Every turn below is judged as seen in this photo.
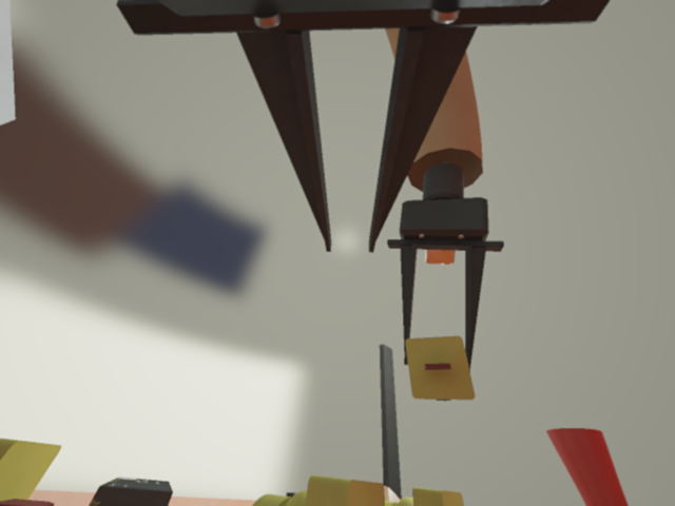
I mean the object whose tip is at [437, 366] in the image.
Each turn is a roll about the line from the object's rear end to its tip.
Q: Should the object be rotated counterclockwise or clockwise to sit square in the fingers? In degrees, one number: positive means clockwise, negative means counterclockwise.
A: +12
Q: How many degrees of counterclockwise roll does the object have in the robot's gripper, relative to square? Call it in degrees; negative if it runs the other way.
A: +12
